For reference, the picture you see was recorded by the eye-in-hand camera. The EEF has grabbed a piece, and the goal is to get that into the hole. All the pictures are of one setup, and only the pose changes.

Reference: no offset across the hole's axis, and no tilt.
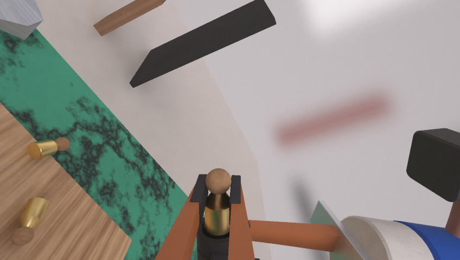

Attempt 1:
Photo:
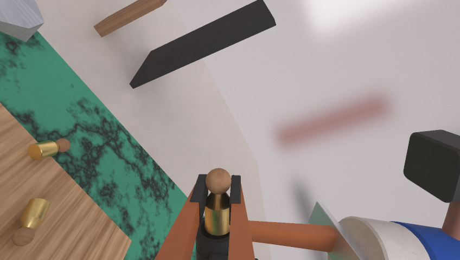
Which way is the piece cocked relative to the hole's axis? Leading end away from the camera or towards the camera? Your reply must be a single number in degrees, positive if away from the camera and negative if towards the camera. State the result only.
0
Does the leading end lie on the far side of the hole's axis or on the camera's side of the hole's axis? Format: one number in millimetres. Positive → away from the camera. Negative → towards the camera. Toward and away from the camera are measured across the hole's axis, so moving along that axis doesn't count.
-2
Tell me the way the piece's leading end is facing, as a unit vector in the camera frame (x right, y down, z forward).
[-0.01, 0.96, 0.28]
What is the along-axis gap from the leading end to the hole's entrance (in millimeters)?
2 mm

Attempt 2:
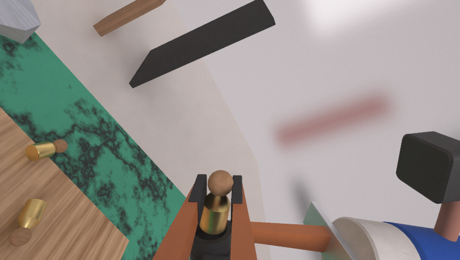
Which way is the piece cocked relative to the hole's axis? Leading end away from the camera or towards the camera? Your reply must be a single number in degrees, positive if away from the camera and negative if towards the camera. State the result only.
+6
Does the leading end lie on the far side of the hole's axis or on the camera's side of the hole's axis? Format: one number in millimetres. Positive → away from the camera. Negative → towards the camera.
-1
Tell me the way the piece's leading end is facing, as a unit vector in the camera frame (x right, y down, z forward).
[-0.17, 0.91, 0.37]
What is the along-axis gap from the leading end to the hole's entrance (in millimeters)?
3 mm

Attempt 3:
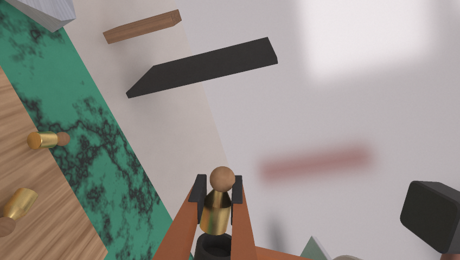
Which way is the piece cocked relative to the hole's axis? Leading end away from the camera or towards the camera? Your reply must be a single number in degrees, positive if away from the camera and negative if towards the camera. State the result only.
0
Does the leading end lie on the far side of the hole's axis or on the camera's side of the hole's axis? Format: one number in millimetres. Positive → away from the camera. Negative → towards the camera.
0
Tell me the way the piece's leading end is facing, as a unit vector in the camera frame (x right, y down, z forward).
[-0.19, 0.97, 0.18]
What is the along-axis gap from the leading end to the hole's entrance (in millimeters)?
11 mm

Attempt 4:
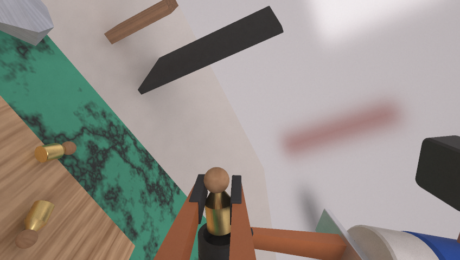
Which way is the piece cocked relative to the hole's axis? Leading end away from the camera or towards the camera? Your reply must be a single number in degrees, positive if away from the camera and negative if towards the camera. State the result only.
-2
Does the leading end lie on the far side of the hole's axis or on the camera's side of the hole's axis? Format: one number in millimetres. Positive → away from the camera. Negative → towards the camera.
+2
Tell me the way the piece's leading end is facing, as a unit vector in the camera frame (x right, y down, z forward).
[0.07, 0.97, 0.23]
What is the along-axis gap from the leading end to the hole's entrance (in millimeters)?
3 mm

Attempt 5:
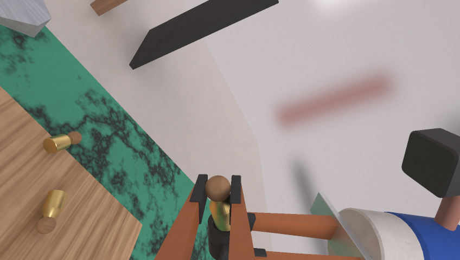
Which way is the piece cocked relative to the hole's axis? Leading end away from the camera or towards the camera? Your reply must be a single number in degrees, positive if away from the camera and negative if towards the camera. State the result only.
+15
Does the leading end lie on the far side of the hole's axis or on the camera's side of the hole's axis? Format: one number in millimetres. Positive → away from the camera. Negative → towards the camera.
-6
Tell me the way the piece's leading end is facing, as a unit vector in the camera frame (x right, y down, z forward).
[0.17, 0.79, 0.58]
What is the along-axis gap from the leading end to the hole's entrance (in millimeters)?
6 mm

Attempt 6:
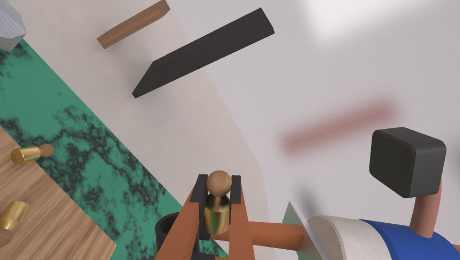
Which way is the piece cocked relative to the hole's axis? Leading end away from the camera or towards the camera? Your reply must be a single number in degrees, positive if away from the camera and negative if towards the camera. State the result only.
+9
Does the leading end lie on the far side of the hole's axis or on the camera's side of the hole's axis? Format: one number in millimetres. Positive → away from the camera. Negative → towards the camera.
-7
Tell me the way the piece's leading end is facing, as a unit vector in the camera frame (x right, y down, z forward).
[-0.09, 0.92, 0.39]
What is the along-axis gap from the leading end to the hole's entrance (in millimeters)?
2 mm
